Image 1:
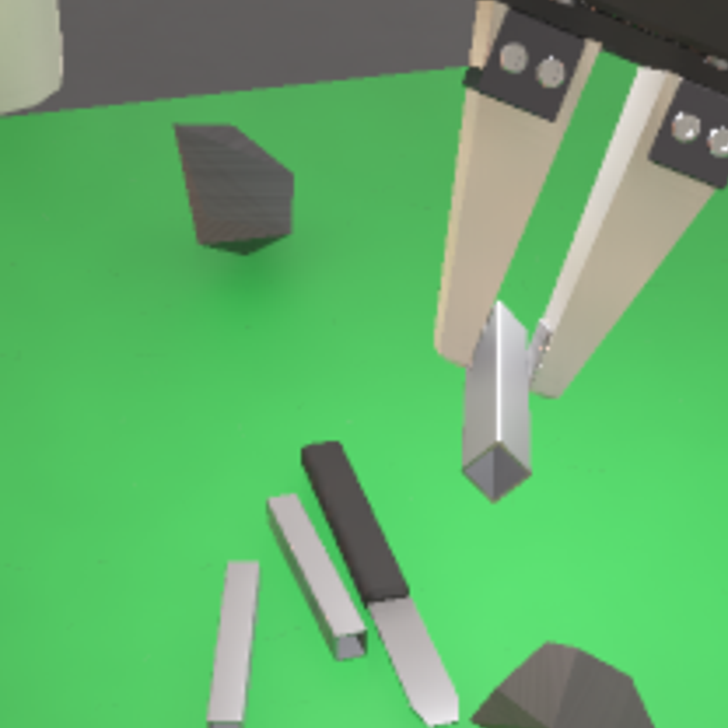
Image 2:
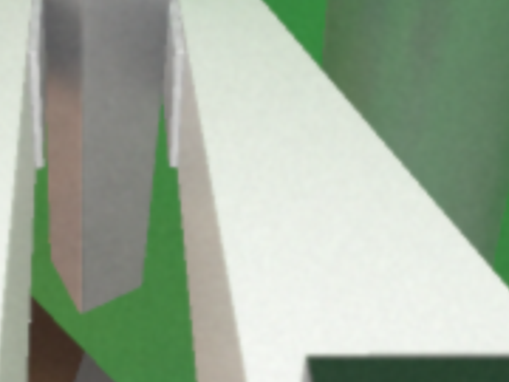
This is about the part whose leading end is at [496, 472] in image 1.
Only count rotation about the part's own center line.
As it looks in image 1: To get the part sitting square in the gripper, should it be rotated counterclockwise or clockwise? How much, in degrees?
Counterclockwise, 26°
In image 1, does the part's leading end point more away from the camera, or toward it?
Toward
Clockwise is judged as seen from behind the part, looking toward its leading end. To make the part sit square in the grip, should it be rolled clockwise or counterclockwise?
Clockwise
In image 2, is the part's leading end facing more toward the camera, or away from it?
Away
